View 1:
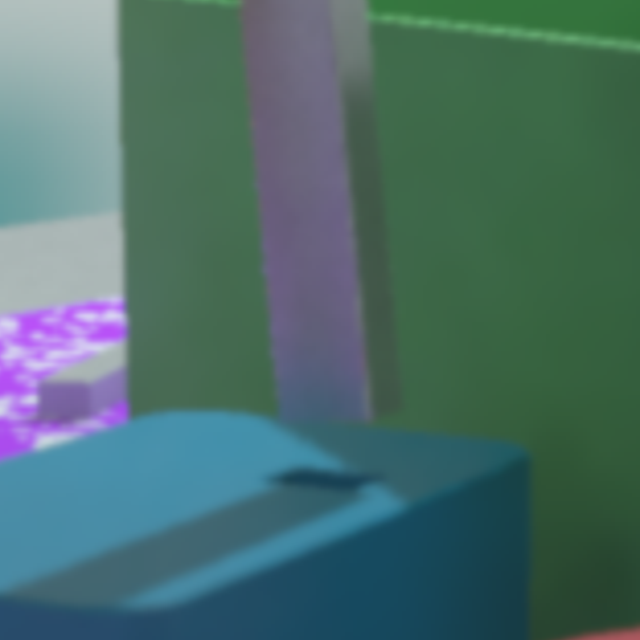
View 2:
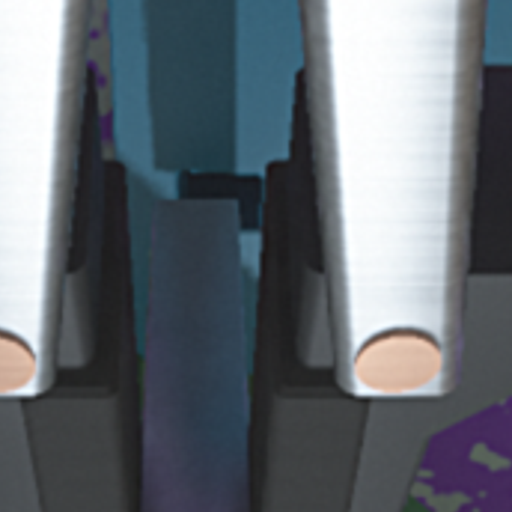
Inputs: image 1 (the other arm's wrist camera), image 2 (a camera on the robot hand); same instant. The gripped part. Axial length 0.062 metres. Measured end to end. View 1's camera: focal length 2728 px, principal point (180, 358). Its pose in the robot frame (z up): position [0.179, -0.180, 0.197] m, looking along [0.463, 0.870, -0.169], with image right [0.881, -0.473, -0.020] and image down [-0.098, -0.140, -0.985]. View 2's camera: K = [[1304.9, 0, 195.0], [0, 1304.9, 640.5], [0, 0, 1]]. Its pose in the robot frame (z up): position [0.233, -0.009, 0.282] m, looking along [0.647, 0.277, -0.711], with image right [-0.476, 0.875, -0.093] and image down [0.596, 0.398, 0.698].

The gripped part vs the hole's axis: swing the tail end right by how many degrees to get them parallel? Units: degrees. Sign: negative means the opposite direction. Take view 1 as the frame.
+4.7
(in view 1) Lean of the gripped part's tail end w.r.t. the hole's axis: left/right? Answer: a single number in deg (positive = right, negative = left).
-4.7
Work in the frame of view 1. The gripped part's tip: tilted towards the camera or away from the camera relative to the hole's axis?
Towards
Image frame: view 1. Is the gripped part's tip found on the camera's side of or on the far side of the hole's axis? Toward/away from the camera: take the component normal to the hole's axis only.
Camera's side
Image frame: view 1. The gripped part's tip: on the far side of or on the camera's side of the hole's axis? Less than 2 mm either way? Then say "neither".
neither
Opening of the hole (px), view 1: (321, 478)
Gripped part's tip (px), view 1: (341, 415)
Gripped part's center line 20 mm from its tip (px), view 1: (319, 178)
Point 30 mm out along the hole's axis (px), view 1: (317, 124)
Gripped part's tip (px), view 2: (195, 226)
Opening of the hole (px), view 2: (219, 202)
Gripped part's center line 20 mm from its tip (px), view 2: (195, 326)
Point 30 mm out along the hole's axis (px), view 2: (193, 352)
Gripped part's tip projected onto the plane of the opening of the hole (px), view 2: (200, 202)
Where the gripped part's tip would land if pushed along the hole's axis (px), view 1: (342, 480)
